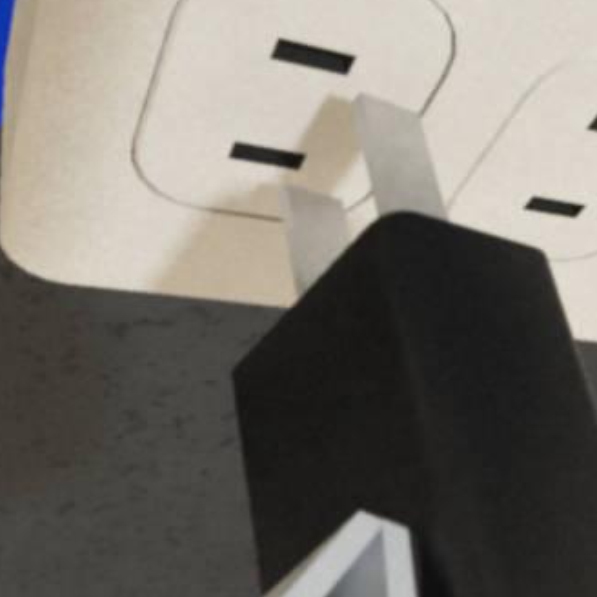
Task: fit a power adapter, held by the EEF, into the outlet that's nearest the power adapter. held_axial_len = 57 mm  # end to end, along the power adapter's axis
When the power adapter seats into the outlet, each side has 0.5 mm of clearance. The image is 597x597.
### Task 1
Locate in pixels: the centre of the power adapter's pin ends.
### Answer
[345, 151]

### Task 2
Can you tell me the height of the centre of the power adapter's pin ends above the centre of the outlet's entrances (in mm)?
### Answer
3.8

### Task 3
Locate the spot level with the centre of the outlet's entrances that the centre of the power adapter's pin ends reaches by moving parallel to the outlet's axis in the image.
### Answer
[340, 120]

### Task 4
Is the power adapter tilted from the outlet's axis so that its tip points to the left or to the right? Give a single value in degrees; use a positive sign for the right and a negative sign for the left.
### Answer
-2

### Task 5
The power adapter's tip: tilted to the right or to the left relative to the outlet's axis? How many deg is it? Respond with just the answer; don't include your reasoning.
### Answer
2° left

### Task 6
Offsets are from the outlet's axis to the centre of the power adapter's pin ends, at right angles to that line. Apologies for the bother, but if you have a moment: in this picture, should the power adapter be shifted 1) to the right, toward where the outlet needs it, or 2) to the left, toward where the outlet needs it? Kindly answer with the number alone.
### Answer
2

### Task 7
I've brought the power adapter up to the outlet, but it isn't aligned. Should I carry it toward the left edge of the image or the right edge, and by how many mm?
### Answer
The left edge, 4.4 mm

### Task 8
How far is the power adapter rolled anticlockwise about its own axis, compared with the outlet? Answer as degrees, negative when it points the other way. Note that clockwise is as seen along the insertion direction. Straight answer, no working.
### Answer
-11

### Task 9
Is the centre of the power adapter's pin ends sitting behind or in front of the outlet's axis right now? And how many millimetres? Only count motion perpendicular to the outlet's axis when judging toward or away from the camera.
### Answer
2.5 mm behind

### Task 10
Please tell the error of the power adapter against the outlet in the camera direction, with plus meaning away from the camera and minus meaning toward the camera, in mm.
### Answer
+2.5 mm

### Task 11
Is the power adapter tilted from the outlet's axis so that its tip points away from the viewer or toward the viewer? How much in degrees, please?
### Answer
1° toward

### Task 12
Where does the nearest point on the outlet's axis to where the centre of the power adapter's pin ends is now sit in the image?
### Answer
[294, 140]

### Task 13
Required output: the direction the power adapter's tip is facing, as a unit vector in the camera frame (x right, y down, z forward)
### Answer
[-0.20, -0.86, 0.47]

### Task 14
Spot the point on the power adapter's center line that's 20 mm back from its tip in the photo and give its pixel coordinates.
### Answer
[387, 336]

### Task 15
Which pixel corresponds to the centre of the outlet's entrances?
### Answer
[289, 109]
